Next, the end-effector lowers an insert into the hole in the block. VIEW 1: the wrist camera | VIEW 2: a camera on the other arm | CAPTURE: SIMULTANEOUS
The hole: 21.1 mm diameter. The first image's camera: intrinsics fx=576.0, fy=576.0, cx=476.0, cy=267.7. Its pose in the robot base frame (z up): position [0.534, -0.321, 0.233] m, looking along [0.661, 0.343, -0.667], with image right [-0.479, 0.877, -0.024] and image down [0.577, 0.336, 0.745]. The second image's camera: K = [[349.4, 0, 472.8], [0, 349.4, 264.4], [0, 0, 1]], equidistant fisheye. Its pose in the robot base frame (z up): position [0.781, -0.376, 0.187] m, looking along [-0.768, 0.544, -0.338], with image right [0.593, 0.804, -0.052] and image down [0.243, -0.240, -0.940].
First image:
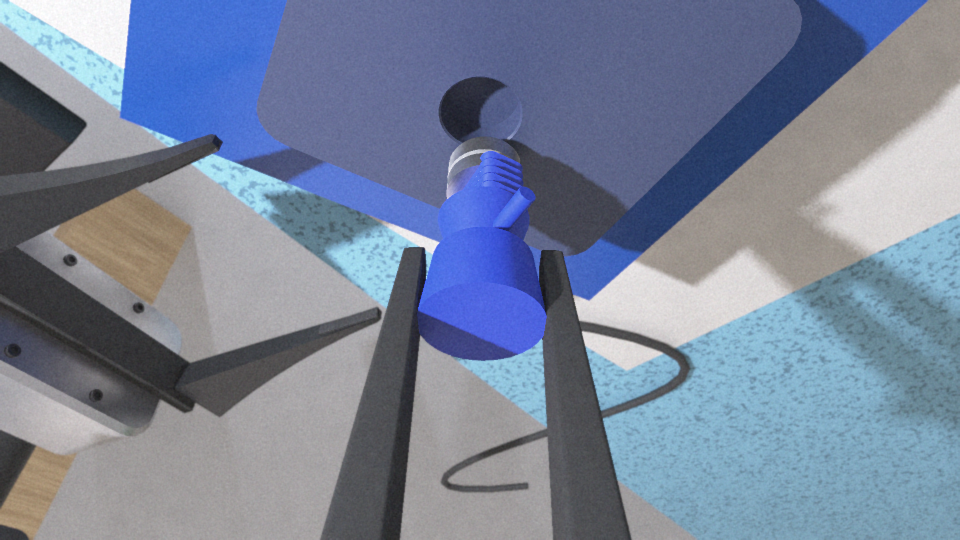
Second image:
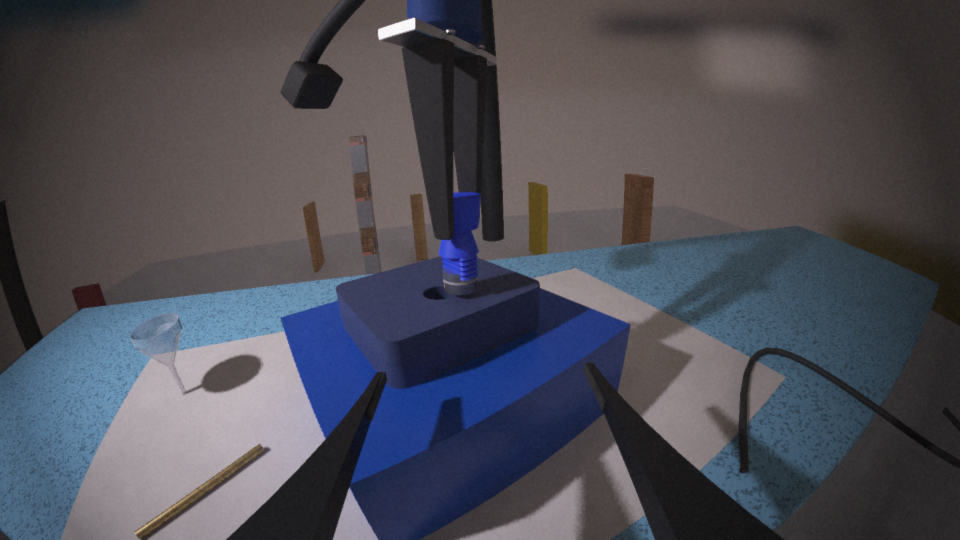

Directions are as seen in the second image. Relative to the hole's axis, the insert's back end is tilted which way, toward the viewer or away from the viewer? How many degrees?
0.0°

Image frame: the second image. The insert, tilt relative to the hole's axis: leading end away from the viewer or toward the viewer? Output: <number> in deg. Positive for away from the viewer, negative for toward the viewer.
0.0

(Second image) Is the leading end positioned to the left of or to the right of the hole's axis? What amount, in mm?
12.5 mm right

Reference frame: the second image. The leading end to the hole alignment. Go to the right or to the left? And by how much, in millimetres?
12.5 mm left

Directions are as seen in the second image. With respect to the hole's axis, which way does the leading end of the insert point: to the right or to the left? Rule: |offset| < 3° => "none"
none

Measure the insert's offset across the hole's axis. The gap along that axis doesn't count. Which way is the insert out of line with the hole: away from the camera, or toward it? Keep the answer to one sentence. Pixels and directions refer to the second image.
It is out of line toward the camera.

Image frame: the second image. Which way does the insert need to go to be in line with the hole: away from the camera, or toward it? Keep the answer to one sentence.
It needs to go away from the camera.
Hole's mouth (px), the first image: (480, 114)
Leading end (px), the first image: (485, 164)
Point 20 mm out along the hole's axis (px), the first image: (478, 162)
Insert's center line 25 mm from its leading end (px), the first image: (483, 227)
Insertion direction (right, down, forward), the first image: [0.02, -0.74, 0.67]
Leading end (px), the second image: (461, 288)
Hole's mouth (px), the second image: (440, 291)
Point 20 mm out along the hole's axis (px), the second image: (437, 260)
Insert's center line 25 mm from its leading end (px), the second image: (458, 248)
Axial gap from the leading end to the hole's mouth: 3.6 mm
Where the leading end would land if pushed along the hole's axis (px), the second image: (461, 294)
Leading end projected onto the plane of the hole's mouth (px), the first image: (485, 156)

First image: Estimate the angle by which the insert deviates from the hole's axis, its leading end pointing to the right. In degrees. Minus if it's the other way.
0.0

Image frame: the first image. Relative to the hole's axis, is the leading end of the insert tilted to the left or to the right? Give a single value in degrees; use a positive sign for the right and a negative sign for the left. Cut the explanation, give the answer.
0.0

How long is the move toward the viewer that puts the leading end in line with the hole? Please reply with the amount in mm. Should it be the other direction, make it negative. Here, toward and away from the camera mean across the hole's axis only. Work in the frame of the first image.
13.6

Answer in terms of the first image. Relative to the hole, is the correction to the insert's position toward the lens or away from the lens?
Toward the lens
